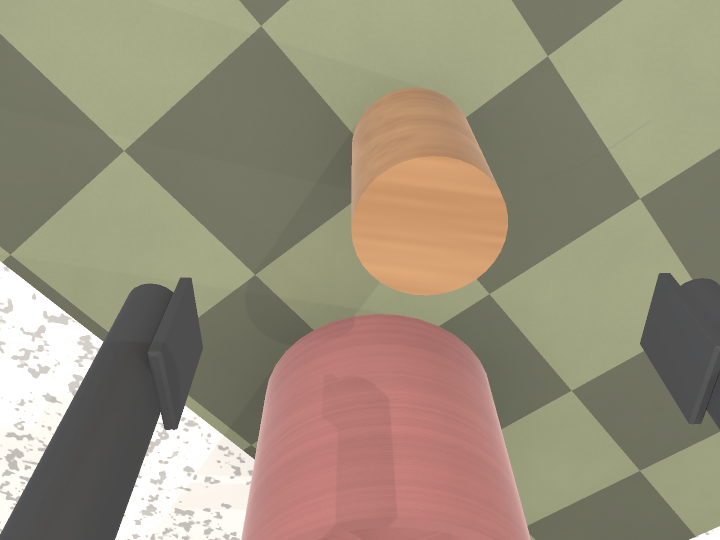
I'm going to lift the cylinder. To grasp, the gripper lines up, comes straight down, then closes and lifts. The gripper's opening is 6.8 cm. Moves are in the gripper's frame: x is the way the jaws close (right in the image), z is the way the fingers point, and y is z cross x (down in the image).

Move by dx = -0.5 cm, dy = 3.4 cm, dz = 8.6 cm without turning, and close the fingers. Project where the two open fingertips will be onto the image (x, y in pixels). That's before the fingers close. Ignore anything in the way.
(257, 239) and (491, 237)

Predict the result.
A finger catches its edge, and pushes it aside.

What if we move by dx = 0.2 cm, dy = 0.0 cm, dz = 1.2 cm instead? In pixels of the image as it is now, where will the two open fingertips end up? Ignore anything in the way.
(225, 271) and (632, 267)
